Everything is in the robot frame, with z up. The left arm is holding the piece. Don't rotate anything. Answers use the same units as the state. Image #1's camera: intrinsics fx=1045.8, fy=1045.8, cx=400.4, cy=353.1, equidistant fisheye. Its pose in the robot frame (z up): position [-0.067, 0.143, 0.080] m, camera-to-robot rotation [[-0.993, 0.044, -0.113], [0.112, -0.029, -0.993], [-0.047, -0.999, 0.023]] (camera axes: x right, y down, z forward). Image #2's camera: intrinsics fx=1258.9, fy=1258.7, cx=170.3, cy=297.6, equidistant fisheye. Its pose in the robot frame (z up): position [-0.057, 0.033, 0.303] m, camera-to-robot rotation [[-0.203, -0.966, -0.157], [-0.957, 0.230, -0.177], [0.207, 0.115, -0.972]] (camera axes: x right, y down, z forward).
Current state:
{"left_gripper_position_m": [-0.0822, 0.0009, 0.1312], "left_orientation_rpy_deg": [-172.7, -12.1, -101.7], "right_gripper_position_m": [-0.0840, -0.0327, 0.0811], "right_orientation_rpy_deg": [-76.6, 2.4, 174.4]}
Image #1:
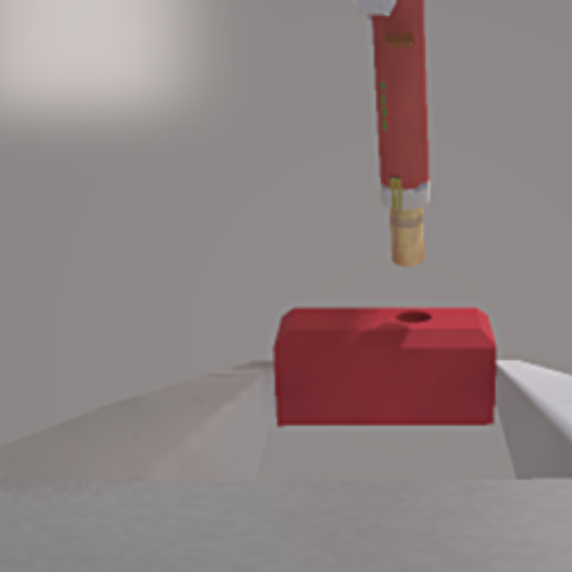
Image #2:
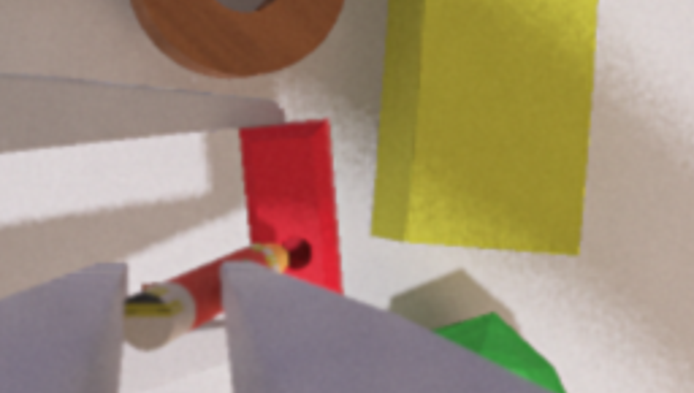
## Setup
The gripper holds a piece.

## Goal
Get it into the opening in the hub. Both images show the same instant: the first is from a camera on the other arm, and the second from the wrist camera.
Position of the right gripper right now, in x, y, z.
[-0.0840, -0.0327, 0.0811]
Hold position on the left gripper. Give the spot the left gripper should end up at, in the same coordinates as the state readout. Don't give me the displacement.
[-0.0822, 0.0009, 0.1312]
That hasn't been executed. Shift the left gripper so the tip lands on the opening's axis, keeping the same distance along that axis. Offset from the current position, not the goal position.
[-0.0012, -0.0025, 0.0010]
